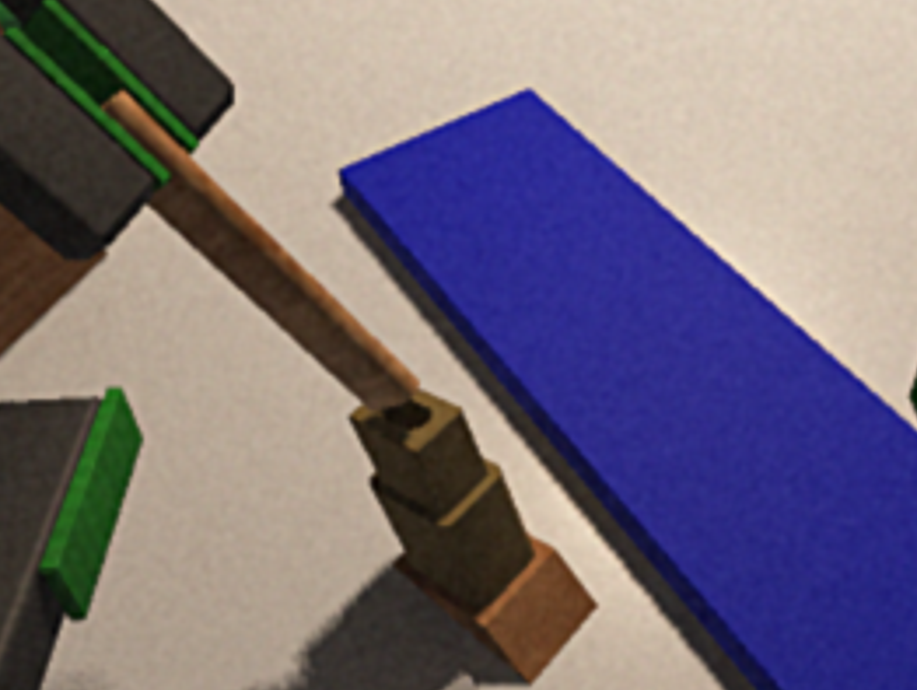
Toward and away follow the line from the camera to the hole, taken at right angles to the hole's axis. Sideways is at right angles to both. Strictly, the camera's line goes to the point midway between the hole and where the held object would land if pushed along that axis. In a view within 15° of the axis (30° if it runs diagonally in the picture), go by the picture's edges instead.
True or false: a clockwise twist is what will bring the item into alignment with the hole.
True

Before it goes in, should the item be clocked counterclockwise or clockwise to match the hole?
clockwise

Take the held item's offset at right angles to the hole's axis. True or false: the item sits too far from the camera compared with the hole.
False

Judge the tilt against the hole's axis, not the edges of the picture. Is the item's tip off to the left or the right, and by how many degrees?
The right, 19°

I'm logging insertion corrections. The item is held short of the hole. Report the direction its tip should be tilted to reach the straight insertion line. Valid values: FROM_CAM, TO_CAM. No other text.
FROM_CAM

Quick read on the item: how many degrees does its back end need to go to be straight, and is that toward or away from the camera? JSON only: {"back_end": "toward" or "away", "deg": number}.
{"back_end": "toward", "deg": 10}
